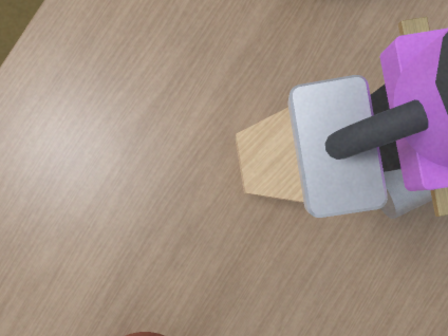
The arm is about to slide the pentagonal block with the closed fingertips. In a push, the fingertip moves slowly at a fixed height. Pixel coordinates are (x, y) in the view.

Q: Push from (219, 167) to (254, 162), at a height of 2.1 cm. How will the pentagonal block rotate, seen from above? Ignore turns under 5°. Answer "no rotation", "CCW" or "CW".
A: no rotation
